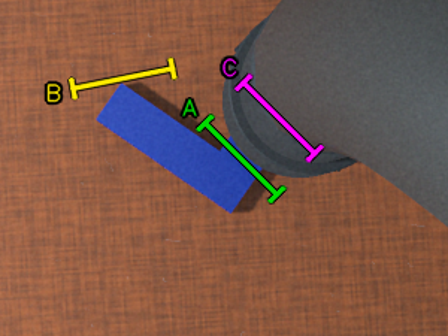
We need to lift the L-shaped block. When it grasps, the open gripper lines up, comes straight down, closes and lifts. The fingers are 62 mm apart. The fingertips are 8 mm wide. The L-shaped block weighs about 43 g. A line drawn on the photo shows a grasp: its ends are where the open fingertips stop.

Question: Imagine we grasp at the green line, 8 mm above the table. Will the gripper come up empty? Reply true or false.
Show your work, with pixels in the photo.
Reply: Open fingertips: [205, 123] and [276, 194]
Way in: clear.
The fingers overlap it by 5 mm from their tips.
Width at the pads: 28 mm
Once gripped, the pads press on it about 10° from head-on.
Weight: about 43 g
Center of mass: [200, 144], 28 mm horizontally from the middle of where it's gripped
The pads can hold that.
Answer: false
